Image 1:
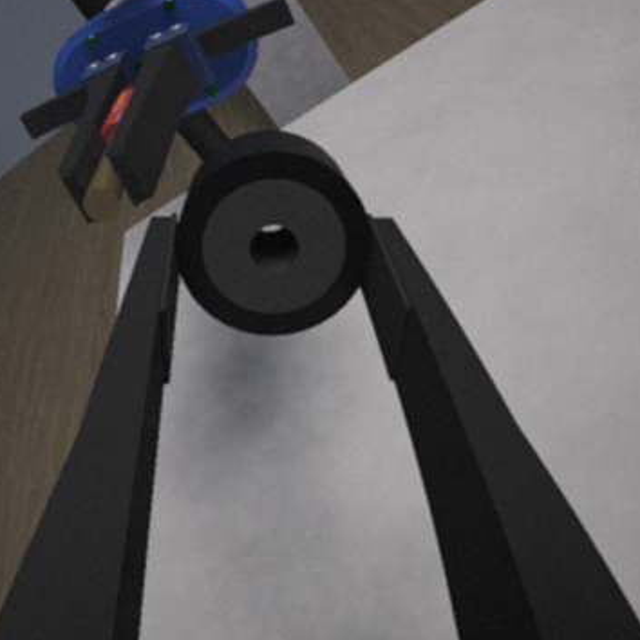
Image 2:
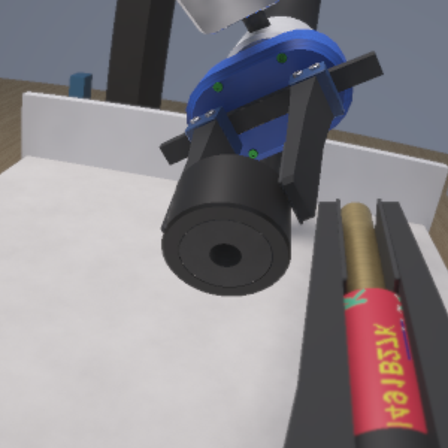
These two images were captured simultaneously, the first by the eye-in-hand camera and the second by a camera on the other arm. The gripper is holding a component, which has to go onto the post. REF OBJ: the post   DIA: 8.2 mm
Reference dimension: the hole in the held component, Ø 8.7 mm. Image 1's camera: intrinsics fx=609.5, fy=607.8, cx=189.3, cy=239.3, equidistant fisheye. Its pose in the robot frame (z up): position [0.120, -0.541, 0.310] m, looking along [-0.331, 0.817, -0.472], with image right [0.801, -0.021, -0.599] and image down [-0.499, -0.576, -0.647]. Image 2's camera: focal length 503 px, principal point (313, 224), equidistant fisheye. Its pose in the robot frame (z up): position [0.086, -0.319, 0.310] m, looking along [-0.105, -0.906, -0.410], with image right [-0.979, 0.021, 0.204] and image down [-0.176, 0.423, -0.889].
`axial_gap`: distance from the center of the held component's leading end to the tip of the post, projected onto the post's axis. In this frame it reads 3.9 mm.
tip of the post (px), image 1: (101, 205)
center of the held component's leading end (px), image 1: (269, 211)
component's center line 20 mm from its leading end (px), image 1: (273, 245)
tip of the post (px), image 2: (354, 217)
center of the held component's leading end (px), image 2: (225, 255)
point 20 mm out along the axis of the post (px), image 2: (349, 180)
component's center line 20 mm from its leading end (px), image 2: (231, 207)
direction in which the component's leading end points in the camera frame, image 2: [0.04, 0.66, -0.75]
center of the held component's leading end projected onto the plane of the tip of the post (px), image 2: (223, 264)
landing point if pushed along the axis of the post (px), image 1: (267, 203)

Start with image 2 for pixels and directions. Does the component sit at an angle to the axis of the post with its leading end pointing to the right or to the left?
right

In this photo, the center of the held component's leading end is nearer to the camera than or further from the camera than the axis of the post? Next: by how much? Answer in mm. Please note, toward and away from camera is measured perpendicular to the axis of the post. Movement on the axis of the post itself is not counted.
further, 17.2 mm

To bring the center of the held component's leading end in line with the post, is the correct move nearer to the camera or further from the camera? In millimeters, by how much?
nearer, 17.2 mm

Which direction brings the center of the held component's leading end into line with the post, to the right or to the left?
right

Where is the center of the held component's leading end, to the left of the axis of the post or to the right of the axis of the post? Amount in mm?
left, 31.6 mm

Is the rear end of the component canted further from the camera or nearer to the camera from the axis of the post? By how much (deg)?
nearer, 10°

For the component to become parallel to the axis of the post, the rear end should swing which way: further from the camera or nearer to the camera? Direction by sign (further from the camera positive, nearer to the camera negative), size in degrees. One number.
10

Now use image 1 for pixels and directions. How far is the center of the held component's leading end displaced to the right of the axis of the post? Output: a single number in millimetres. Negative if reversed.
35.7
